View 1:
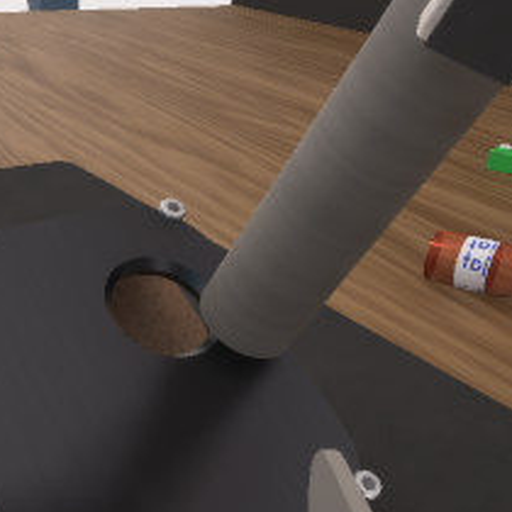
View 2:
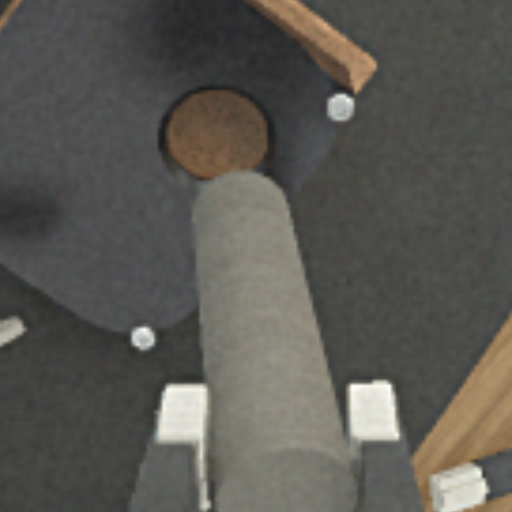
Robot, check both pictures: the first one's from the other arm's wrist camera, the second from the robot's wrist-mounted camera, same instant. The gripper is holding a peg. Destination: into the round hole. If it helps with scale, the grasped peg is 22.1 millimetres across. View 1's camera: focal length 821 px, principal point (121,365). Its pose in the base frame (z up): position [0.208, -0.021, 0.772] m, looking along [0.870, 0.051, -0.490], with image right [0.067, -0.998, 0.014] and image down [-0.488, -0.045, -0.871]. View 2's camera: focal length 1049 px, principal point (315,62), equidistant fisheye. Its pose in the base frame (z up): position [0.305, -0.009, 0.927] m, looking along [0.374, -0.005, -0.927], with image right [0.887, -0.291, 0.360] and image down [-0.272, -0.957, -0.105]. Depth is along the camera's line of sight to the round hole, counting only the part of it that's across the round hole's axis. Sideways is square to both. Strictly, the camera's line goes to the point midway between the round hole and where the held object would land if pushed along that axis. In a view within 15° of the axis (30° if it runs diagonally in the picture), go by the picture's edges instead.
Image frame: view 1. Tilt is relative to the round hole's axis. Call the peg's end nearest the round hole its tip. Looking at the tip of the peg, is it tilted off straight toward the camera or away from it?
Toward
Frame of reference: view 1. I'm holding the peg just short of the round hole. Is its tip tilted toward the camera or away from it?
Toward the camera.
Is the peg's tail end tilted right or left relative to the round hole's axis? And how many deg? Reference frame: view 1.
right, 2°
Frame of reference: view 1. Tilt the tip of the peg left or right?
Right
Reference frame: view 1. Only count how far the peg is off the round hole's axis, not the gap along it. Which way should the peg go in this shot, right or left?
It should go left.
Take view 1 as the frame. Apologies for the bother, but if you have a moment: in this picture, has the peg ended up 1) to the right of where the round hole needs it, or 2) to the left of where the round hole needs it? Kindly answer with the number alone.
1
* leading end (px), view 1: (246,317)
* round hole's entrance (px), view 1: (164,305)
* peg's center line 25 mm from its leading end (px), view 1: (305,237)
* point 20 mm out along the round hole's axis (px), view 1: (198,243)
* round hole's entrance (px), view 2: (217,140)
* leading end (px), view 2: (240,213)
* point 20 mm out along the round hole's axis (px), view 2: (214,177)
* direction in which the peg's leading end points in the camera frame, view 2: [-0.14, -0.35, 0.93]
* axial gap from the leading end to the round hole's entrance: 3 mm
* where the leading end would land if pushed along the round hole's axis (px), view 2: (240,208)
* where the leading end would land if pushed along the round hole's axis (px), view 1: (240,325)
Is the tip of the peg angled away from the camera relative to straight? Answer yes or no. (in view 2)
no
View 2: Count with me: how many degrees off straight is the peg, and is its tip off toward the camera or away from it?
2 degrees, toward the camera.
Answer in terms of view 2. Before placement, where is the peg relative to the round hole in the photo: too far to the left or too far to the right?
It's too far to the right.
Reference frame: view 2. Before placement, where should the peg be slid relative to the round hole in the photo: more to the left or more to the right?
It should be slid more to the left.
